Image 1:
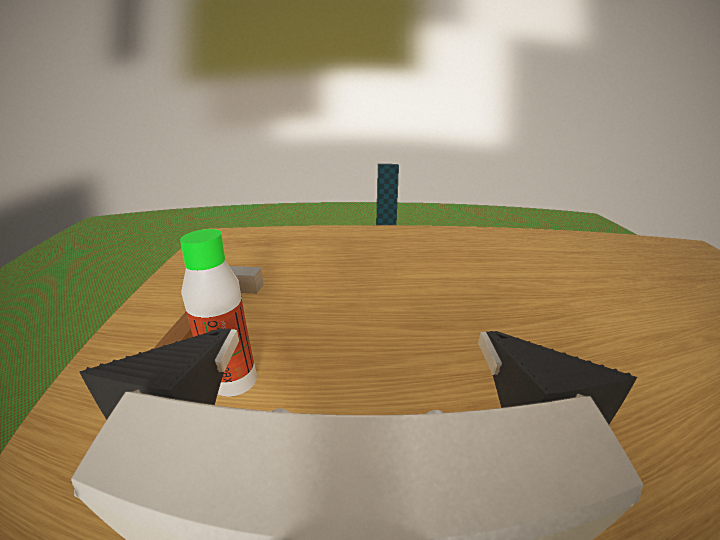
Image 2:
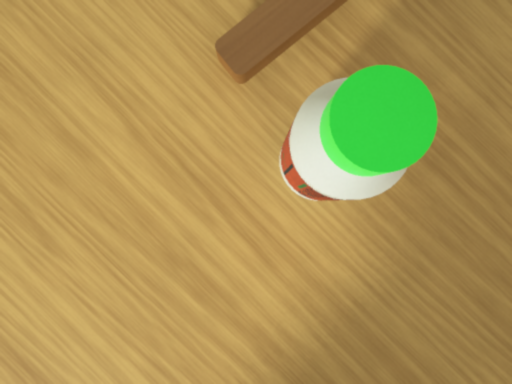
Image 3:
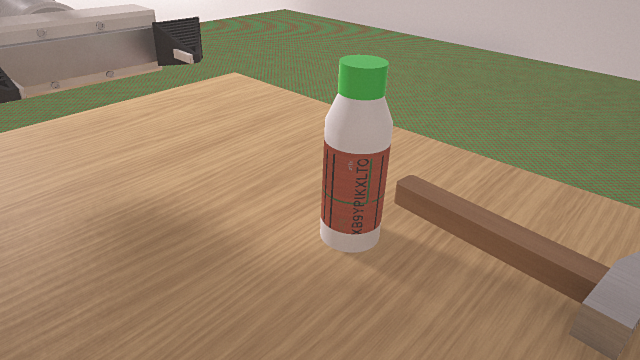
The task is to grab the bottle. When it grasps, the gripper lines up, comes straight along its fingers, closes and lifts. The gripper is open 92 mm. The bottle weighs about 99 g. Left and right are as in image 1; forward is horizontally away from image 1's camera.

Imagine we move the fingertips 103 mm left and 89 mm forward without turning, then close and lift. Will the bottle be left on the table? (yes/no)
no
